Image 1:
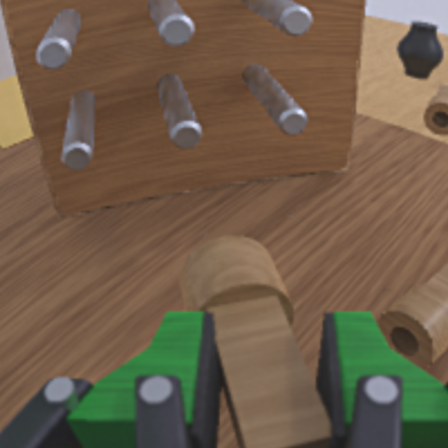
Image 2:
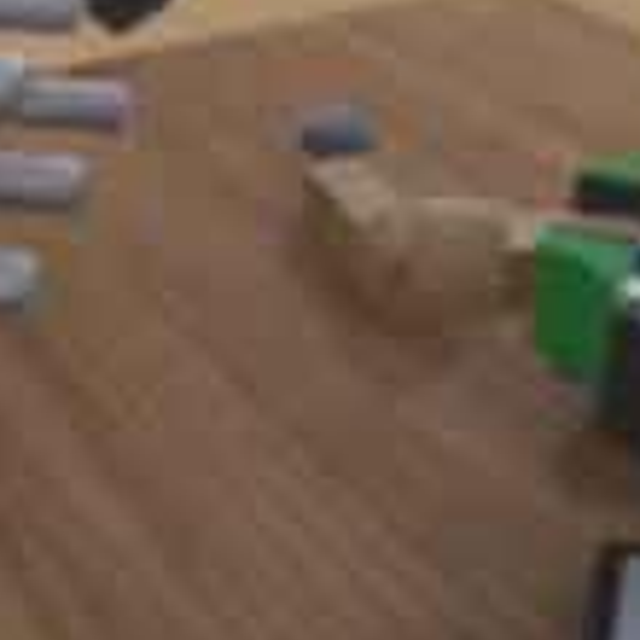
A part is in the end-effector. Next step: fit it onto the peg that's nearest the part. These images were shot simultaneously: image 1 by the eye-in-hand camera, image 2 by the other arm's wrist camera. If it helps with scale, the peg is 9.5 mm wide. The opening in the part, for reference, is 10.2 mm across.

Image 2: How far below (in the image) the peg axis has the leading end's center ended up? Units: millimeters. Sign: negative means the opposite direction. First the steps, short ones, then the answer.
Leading end at [409, 257], peg at [84, 188]
Gap along the axis ≈ 55.5 mm
Pushed straight on, it lands at [86, 230]
Its miss has a component of 41.6 px toward the bottom of the picture
Scale that way ≈ 5.86 px/mm
Offset = 41.6 / 5.86 = 7.1 mm
Answer: 7.1
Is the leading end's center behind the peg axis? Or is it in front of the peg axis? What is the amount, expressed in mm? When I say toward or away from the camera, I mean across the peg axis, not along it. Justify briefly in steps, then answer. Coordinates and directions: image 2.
Image 2: leading end at [409, 257], peg at [84, 188]
Image 1: leading end at [226, 274], peg at [187, 137]
Let g be the gap along the axis, d the offset away from image 2's camera, and s the offset downward in image 2
s ≈ 7.1 mm
In image 2 it looks 55.0 mm out along the axis: 0.97 g + 0.22 d = 55.0
In image 1 it looks -1.5 mm across the axis (right is positive): 0.77 d - 0.64 s = -1.5
Solving: g = 55.8 mm, d = 4.0 mm
Answer: behind, 4.0 mm
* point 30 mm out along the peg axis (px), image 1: [203, 185]
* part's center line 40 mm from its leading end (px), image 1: [276, 422]
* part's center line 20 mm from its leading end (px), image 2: [528, 263]
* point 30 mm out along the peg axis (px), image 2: [259, 203]
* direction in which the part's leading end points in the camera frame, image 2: [-1.00, -0.04, 0.08]
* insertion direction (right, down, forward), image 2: [-0.99, -0.07, 0.07]
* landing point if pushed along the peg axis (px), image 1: [189, 160]
